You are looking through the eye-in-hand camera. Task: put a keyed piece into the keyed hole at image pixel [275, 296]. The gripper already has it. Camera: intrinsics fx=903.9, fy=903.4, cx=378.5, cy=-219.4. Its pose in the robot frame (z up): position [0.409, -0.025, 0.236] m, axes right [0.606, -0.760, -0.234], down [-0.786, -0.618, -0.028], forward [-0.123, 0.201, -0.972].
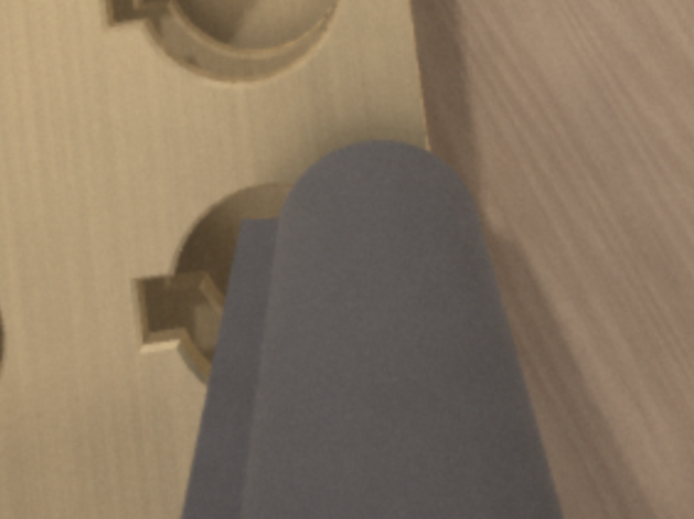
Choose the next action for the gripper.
Tilt the keyed piece's rear end 2° left and 7° towards the camera, pivoting on its tip. Twist it 6° counterclockwise, as seen from its rear end. Shift the keyed piece 20 mm left and 16 mm away from the camera. Then guide it straight in.

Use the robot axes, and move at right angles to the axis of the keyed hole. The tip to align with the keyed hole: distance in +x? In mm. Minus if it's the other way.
-23

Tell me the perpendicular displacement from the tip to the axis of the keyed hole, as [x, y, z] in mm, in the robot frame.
[-23.3, 7.3, 5.6]

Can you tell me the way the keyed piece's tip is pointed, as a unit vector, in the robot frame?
[-0.10, 0.27, -0.96]

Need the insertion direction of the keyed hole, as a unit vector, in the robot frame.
[-0.18, 0.17, -0.97]
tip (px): (378, 237)
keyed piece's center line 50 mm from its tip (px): (392, 431)
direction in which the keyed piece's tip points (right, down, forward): [-0.04, -0.06, 1.00]
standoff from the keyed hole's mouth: 5 mm
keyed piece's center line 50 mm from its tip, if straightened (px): (382, 390)
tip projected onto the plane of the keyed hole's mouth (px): (378, 226)
